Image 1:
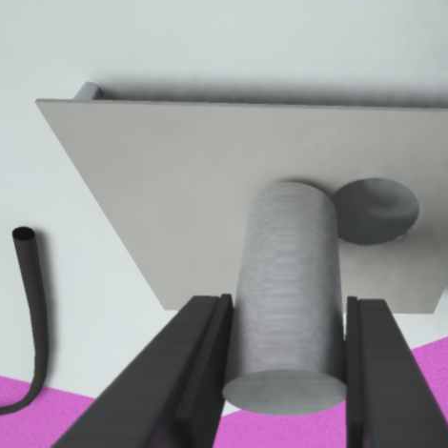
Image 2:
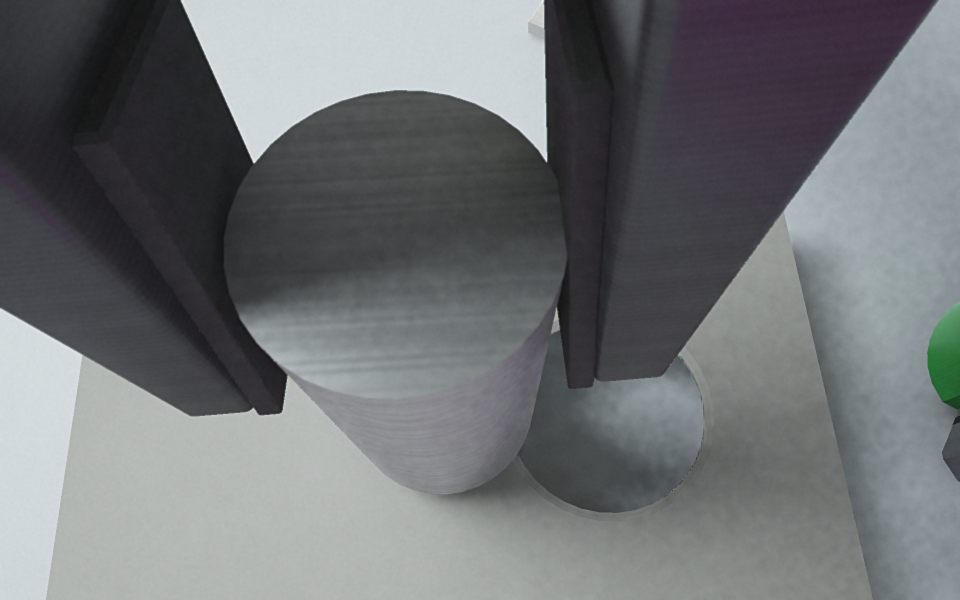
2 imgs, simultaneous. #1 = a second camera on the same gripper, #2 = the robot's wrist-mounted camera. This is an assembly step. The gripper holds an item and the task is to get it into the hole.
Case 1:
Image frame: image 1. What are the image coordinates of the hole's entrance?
(371, 217)
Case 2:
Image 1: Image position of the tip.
(292, 217)
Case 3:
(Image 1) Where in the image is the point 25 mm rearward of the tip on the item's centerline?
(290, 284)
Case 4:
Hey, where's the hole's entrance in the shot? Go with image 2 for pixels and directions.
(606, 410)
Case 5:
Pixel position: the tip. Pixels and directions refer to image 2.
(442, 402)
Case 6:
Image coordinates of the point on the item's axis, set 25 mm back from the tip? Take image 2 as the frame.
(428, 349)
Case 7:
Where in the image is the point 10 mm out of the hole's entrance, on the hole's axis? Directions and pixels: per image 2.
(613, 395)
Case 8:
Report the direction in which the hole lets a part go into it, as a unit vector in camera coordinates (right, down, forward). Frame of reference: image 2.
[0.05, 0.35, 0.94]
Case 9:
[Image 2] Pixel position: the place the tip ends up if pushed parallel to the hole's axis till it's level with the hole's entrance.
(445, 406)
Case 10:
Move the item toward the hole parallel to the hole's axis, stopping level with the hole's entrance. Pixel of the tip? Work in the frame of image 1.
(293, 210)
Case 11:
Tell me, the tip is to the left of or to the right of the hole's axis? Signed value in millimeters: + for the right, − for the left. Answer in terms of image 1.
-24.3
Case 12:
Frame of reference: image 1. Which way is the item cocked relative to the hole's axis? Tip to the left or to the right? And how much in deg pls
2° left
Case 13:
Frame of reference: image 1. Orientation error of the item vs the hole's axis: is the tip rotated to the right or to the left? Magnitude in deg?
2° left
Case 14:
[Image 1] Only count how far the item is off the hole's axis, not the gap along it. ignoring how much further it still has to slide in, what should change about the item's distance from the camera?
make it farther
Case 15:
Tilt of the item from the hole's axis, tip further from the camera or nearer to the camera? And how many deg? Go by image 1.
1° further
